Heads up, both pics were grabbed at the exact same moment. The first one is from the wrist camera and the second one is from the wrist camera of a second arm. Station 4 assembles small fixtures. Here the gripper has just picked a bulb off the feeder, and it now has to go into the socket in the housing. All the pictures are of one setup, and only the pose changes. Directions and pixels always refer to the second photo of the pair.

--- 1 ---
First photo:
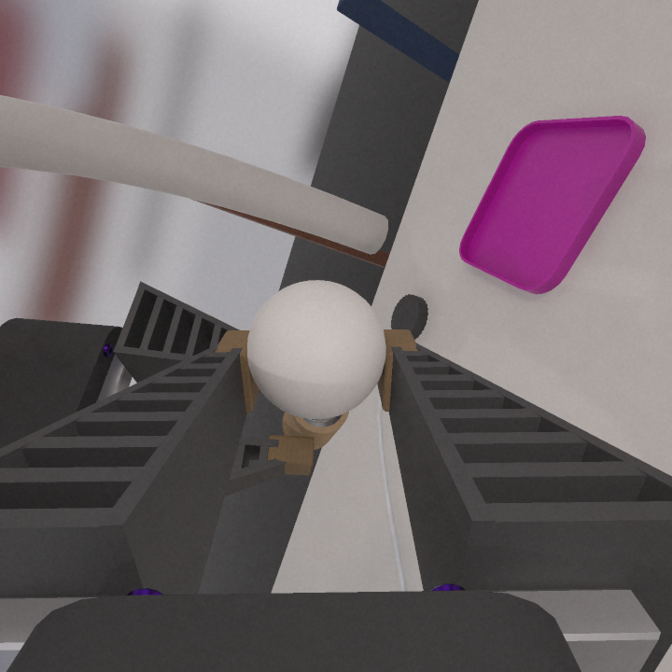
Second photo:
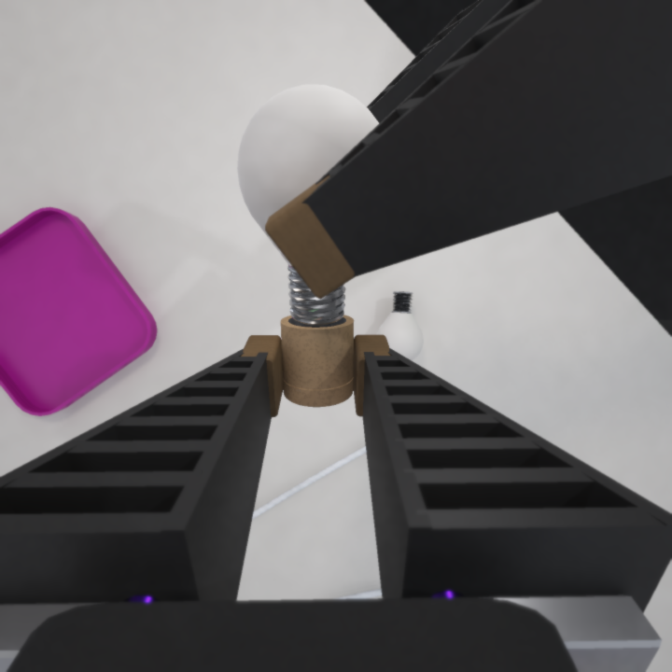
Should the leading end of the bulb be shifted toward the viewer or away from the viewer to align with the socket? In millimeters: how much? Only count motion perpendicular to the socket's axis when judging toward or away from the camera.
away, 0.4 mm

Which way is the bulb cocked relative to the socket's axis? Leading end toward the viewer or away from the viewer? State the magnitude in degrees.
away, 14.2 degrees

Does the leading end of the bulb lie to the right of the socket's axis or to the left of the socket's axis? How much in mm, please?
right, 0.1 mm
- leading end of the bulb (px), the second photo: (317, 313)
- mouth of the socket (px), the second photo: (317, 320)
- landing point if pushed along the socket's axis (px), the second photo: (317, 320)
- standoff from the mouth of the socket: 2.0 mm

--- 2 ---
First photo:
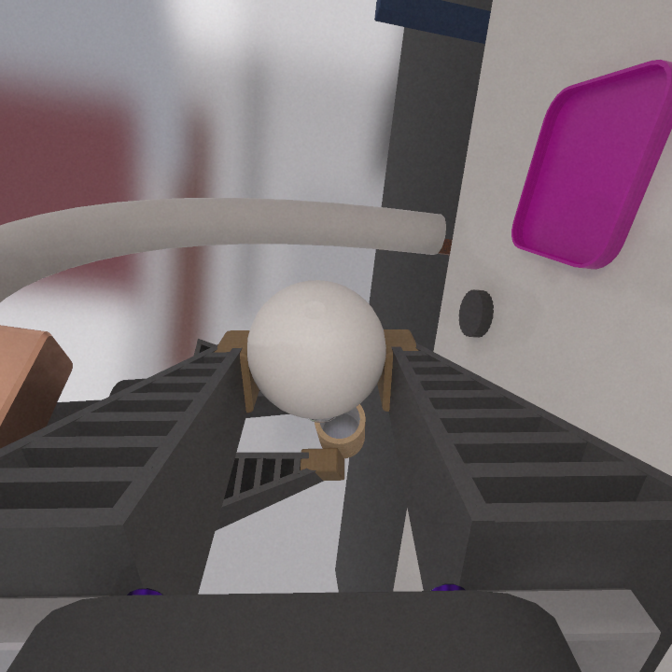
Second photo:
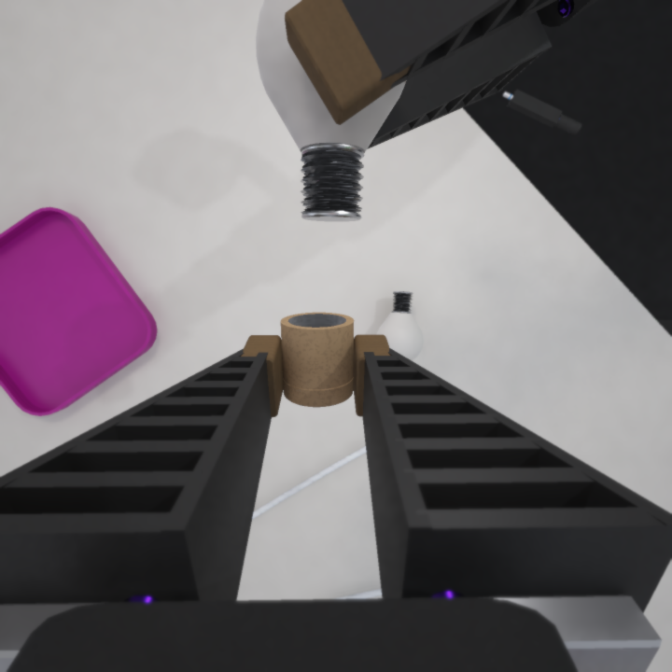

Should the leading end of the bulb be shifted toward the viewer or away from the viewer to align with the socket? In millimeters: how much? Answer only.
away, 5.5 mm

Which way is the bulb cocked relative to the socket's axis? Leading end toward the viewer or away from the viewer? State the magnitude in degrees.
toward, 3.5 degrees

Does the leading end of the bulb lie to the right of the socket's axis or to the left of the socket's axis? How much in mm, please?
right, 4.3 mm
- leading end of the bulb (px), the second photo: (331, 219)
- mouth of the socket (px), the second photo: (317, 320)
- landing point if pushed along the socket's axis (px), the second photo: (331, 324)
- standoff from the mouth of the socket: 29.4 mm

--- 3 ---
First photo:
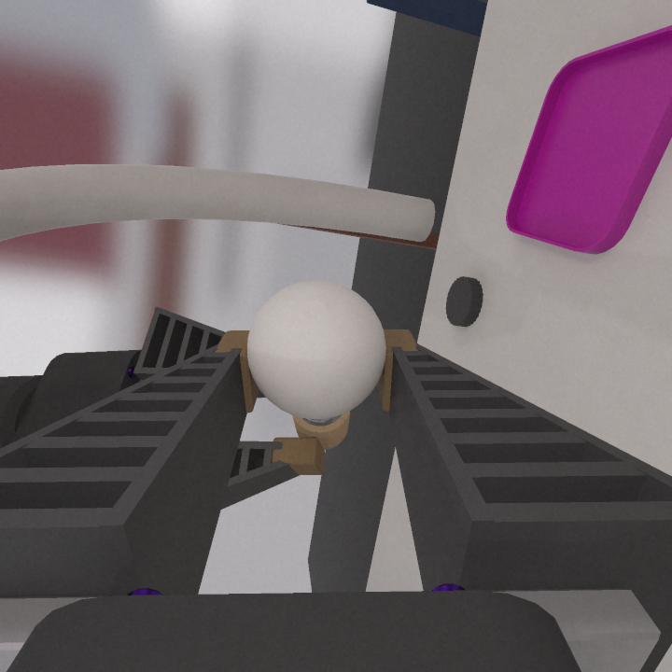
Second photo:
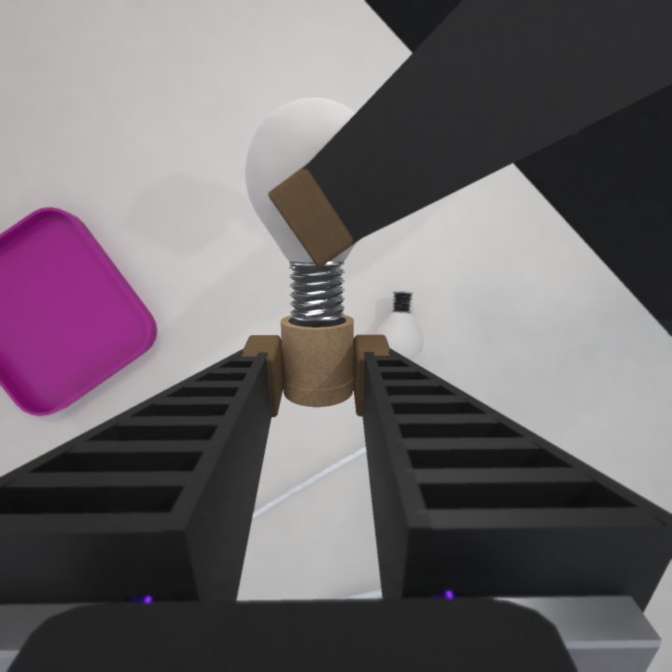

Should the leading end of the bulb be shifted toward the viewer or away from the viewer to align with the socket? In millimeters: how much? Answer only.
0.0 mm

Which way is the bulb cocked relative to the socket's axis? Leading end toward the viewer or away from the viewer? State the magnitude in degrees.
toward, 0.2 degrees

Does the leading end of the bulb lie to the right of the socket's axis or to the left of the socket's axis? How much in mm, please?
right, 0.1 mm
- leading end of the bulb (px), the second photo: (317, 316)
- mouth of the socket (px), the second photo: (317, 320)
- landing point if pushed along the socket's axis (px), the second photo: (317, 320)
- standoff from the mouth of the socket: 1.1 mm

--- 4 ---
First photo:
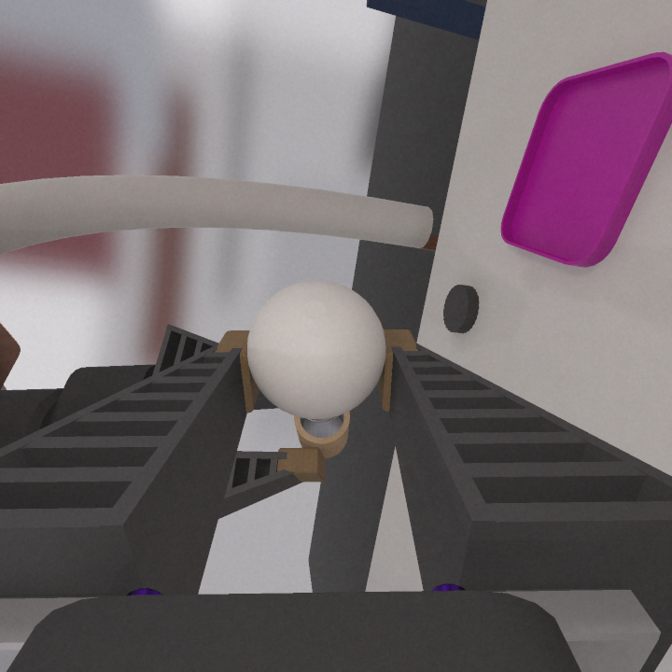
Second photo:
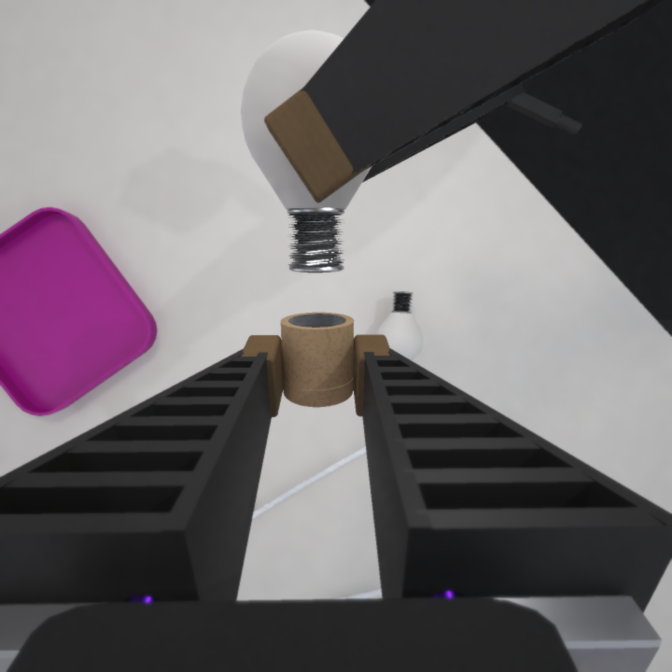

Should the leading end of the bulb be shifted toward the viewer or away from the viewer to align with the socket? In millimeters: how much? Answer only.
0.0 mm

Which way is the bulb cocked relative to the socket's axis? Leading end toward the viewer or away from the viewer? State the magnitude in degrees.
0.0 degrees

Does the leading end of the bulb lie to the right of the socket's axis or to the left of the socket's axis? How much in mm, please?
0.0 mm
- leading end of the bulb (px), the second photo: (316, 269)
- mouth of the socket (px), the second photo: (317, 320)
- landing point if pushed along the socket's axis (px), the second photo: (317, 320)
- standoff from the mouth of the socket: 15.2 mm
